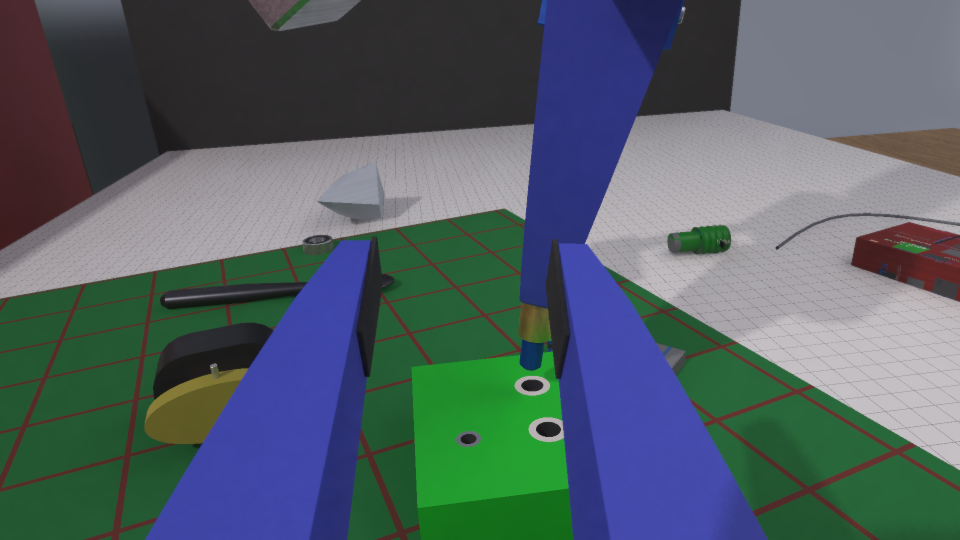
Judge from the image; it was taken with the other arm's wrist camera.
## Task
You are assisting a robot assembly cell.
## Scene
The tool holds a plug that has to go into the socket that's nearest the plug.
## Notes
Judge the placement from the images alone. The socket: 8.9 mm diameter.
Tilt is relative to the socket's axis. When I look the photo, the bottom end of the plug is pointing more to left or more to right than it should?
left
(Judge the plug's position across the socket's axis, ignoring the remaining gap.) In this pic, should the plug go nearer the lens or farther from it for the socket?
Farther
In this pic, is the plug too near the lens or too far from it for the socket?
Too near
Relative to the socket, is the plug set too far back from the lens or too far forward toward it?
Too far forward toward the lens, 6.0 mm.
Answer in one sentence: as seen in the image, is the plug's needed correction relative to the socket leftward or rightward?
Its needed correction is rightward.
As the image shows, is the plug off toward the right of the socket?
No
